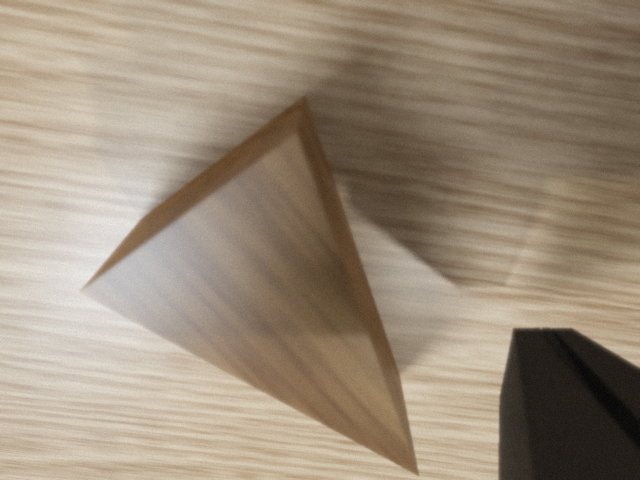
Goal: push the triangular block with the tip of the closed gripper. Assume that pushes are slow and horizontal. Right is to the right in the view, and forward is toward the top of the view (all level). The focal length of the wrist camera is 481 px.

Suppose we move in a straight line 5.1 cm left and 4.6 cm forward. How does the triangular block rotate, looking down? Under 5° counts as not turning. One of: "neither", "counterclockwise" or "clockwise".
counterclockwise
